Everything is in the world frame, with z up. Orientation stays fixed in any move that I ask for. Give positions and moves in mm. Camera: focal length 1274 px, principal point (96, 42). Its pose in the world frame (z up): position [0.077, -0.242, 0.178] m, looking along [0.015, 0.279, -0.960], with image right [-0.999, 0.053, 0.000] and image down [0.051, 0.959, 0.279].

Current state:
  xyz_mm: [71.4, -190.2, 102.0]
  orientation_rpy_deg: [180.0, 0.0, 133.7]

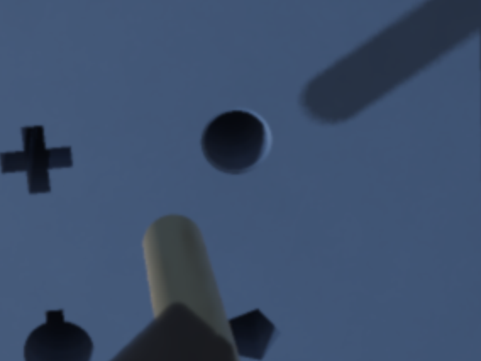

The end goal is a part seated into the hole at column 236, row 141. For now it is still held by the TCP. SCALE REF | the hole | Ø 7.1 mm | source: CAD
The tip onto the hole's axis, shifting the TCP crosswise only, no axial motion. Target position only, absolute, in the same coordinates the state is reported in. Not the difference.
[63.5, -197.1, 102.0]

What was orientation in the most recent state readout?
[180.0, 0.0, 133.7]
